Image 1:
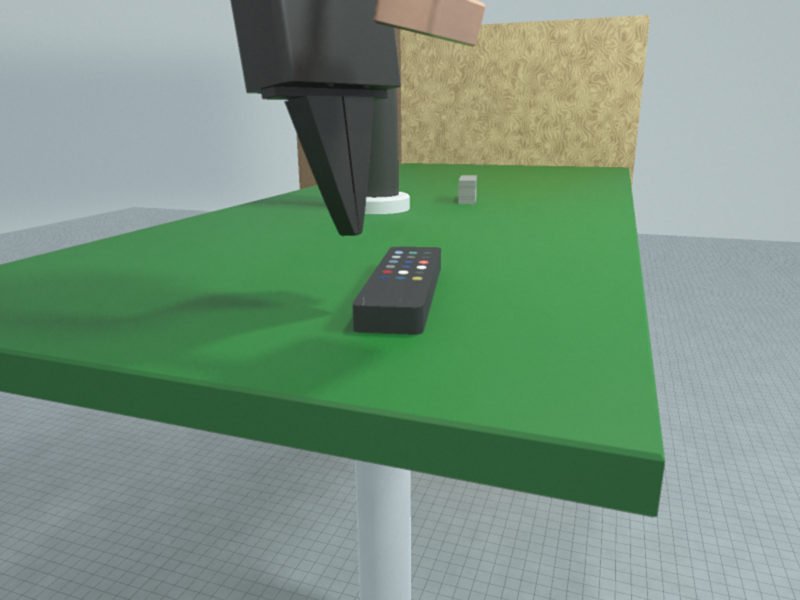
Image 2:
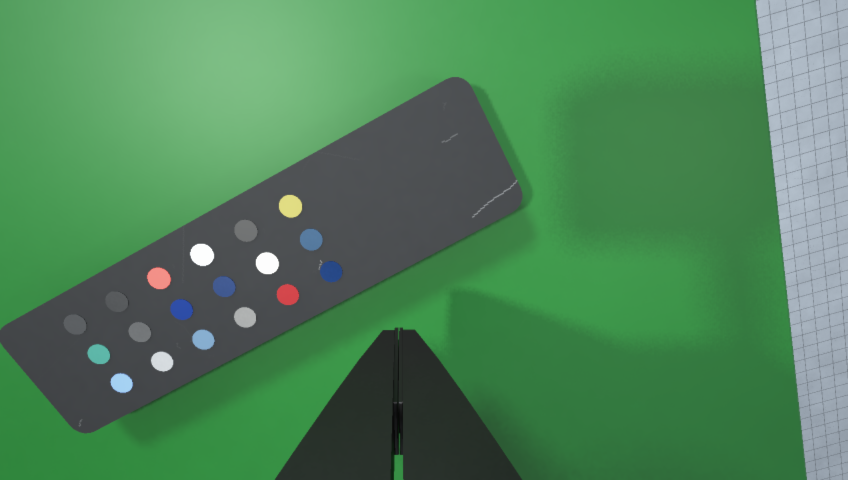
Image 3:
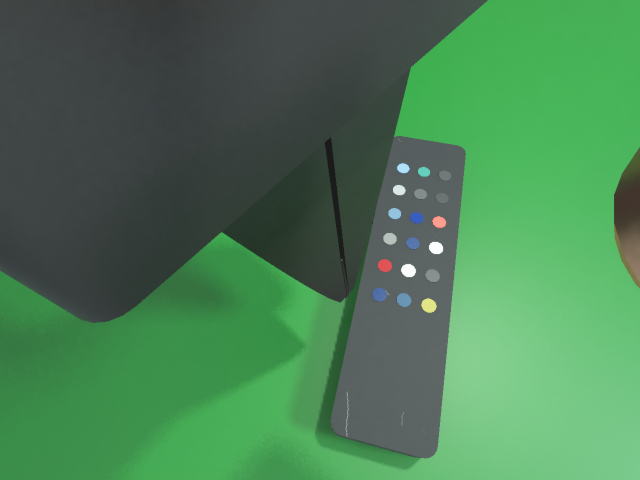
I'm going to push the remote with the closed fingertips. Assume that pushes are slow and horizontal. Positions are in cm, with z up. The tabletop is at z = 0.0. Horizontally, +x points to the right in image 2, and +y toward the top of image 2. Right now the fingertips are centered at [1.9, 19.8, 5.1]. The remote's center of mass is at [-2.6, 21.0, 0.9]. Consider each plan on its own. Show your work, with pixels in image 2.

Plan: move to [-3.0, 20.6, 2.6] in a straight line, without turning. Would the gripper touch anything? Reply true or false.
Path of the gripper's tip: [399, 350] to [235, 292]
Height above the table: 5.1 cm to 2.6 cm
Nothing is in the way.
Answer: false

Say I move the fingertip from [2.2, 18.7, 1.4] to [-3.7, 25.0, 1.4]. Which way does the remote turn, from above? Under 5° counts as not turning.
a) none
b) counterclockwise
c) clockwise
Center of mass: [264, 260]
Path: [407, 329] to [211, 139]
Looking along the push, its line passes 1.9 cm right of the center of mass.
Pushing on the right turns it counterclockwise.
Answer: b
